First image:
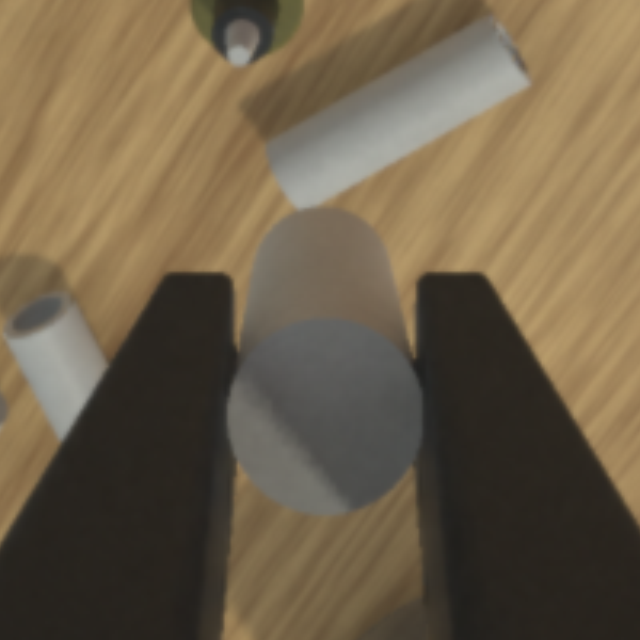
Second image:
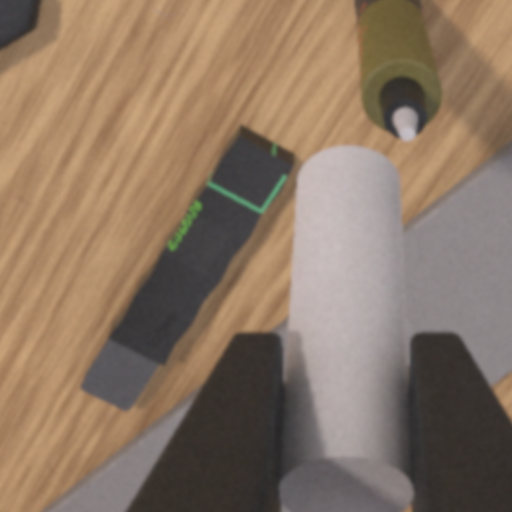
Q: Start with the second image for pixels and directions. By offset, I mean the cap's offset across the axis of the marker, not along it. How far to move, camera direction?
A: 9.5 mm away from the camera.
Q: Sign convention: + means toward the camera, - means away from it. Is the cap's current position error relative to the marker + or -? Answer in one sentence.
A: The error is +.
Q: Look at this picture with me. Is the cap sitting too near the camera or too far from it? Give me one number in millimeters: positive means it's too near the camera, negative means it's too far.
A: +9.5 mm
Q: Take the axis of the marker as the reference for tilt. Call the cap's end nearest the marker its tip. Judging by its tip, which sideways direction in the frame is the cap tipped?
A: Right
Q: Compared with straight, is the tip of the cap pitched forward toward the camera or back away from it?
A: The tip is pitched forward toward the camera.
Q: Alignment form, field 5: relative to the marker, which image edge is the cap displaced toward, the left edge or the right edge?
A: Left edge
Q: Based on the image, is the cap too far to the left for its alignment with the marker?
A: Yes
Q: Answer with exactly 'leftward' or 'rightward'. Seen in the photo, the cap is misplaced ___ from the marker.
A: leftward
